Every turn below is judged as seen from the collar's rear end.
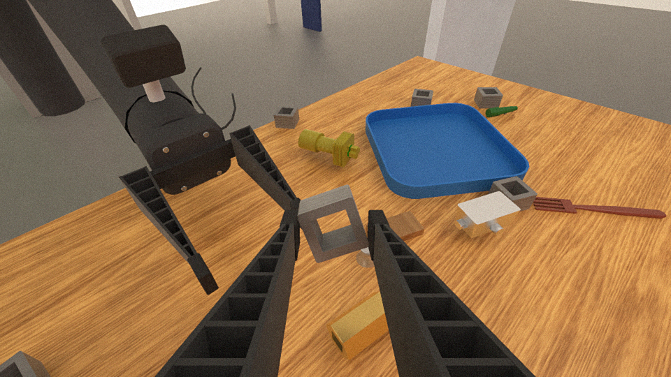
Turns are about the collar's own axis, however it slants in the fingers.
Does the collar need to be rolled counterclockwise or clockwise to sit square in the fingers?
Clockwise
